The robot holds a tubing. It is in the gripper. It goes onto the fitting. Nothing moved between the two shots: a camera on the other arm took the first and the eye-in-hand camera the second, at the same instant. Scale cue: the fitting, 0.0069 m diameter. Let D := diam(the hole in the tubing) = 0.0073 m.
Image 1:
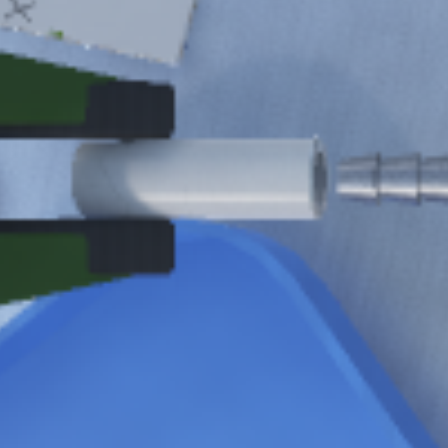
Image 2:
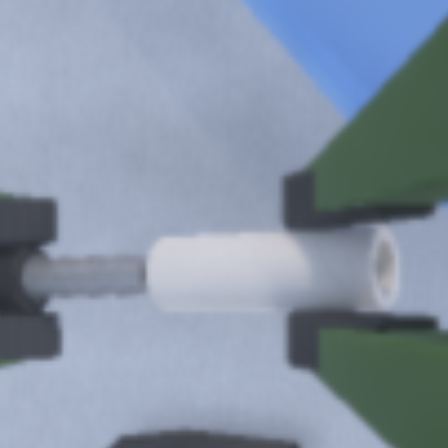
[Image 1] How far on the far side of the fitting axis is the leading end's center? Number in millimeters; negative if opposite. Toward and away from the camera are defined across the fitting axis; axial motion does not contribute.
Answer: 0
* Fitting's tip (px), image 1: (341, 179)
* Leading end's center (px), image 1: (320, 178)
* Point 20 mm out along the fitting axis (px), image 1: (198, 179)
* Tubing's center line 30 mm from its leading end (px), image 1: (112, 178)
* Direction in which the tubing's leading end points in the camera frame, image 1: [0.97, 0.00, -0.23]
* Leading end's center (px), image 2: (165, 274)
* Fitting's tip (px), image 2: (149, 274)
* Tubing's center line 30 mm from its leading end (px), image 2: (357, 268)
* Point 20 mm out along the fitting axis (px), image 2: (270, 271)
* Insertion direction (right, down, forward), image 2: [-0.83, 0.02, 0.56]
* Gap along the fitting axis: 3 mm
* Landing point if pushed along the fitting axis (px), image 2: (149, 275)
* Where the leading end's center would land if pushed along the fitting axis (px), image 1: (341, 178)
